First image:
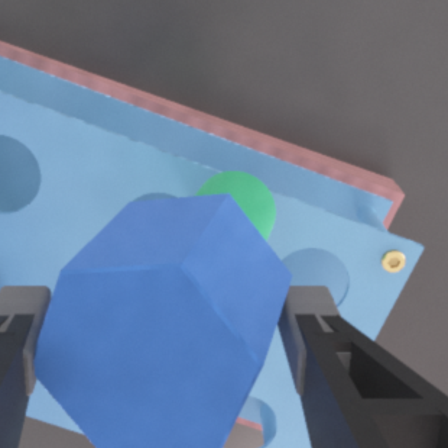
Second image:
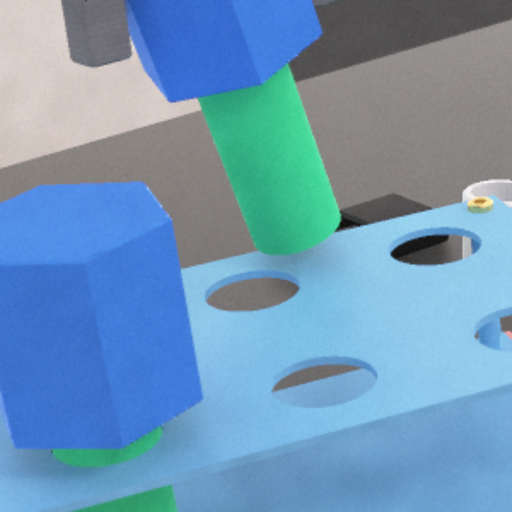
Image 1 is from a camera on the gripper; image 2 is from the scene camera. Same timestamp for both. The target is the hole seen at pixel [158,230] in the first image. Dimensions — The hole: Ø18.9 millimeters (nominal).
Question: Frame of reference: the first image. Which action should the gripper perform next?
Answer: Swing the held cylinder's tail end 13.3° right, pivoting on its leading end. Shift the held cylinder 17.5 mm left and 7.0 mm farther from the camera. Then push it straight in.
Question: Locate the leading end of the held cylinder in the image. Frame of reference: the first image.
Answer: [234, 210]
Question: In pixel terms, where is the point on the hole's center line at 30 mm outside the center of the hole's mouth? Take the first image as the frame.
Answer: [151, 284]
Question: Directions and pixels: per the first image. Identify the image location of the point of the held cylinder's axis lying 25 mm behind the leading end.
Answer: [210, 250]
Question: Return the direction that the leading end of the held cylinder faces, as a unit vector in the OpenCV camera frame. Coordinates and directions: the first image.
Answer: [0.27, -0.38, 0.88]
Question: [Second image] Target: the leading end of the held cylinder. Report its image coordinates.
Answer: [297, 228]
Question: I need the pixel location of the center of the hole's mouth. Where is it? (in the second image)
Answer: [252, 290]
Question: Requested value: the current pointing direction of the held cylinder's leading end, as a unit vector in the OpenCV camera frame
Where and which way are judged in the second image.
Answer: [0.28, 0.74, 0.61]
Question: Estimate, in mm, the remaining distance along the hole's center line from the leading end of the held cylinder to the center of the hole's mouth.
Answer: 5.2 mm
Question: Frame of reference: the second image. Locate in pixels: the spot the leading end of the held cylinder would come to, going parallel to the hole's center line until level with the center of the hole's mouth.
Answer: [300, 252]
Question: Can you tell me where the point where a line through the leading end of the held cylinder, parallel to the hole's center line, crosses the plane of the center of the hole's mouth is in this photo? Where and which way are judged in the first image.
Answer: [233, 203]
